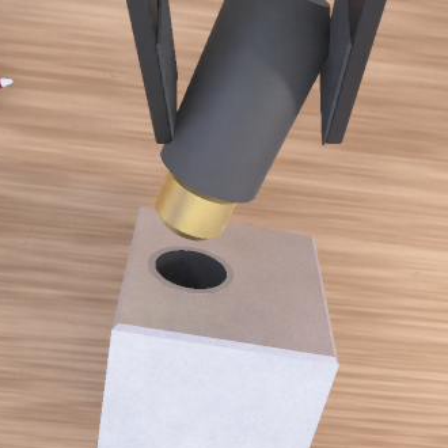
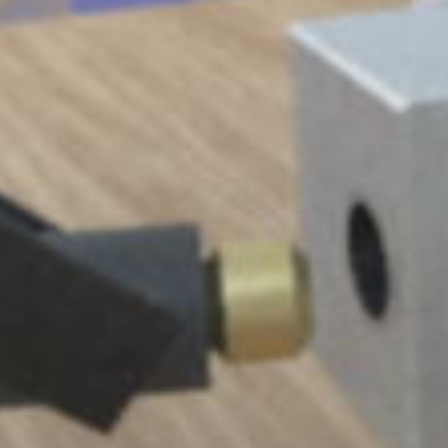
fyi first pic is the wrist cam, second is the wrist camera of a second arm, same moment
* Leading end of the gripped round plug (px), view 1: [184, 225]
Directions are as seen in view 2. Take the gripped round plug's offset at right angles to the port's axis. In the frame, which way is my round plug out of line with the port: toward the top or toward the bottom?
bottom
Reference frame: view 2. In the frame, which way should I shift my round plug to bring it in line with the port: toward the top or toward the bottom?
top
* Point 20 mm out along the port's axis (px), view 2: [228, 285]
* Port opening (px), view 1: [191, 268]
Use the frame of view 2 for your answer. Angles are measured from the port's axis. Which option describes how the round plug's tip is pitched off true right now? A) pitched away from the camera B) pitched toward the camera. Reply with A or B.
B
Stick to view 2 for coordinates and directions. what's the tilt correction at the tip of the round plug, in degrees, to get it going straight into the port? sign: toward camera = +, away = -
-12°
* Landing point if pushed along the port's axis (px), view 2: [376, 284]
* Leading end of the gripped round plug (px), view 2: [309, 296]
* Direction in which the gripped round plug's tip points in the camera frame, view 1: [-0.41, 0.74, 0.53]
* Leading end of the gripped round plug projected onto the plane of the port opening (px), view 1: [178, 261]
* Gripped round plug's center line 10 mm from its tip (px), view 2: [235, 302]
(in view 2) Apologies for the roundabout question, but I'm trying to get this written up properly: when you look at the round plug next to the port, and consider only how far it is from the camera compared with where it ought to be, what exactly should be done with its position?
Move it farther from the camera
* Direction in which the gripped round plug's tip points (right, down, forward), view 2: [0.98, -0.07, 0.16]
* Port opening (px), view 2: [367, 260]
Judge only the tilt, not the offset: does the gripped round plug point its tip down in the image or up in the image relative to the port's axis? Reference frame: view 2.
Down
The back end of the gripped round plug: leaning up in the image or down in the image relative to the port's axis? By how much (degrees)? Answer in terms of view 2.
5° up
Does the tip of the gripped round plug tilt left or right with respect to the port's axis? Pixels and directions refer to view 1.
Left
